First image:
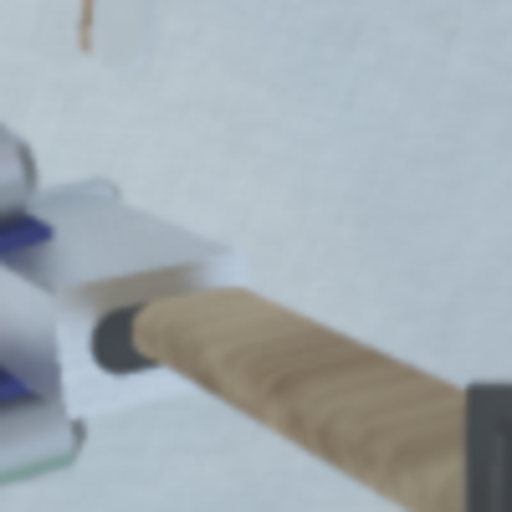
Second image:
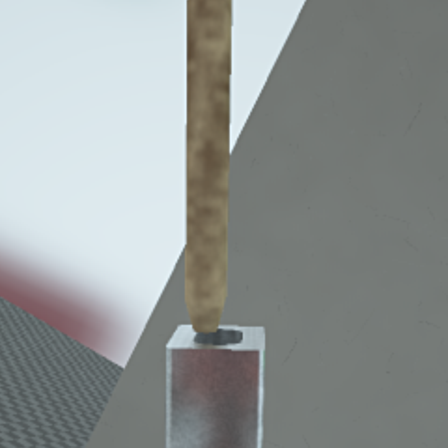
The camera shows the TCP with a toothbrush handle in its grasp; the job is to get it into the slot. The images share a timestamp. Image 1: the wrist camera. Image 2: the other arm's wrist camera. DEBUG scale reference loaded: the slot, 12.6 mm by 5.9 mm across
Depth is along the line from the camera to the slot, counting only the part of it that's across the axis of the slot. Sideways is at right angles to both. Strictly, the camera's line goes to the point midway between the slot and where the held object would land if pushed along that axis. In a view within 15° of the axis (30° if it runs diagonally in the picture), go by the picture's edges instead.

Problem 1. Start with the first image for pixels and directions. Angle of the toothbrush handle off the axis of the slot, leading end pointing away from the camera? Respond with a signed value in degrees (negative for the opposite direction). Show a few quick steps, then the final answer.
If it were straight, the toothbrush handle would be seen about 24° from end-on
It's seen about 24° from end-on
Its rear end leans 24 - 24 = 0°
Answer: 0
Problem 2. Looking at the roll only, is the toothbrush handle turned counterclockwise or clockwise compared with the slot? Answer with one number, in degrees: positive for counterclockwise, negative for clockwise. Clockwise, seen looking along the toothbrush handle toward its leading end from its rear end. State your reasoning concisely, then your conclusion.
Across its leading end, its midline runs from (176, 295) to (180, 328)
Matched to the slot, that would run from (176, 295) to (180, 328)
So it's rolled about 0°
Answer: 0
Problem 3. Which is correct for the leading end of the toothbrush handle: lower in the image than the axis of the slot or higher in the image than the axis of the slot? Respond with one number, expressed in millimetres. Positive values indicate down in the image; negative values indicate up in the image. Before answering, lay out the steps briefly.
Leading end at (178, 312), slot at (158, 334)
Gap along the axis ≈ 0.7 mm
Pushed straight in, it lands at (175, 310)
Its miss has a component of 28.8 px up in the image
Scale that way ≈ 11.66 px/mm
Offset = 28.8 / 11.66 = 2.5 mm
Answer: -2.5
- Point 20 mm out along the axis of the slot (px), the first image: (250, 386)
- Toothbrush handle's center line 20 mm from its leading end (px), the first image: (272, 361)
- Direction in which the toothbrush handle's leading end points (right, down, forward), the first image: [-0.40, -0.08, 0.91]
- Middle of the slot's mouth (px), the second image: (218, 336)
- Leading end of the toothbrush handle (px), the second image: (206, 328)
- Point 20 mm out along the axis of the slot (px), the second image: (221, 170)
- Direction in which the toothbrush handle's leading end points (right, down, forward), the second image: [-0.01, 0.97, 0.23]
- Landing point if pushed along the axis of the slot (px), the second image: (205, 333)
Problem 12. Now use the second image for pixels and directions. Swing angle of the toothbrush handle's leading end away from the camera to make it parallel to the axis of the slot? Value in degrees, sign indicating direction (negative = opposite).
0
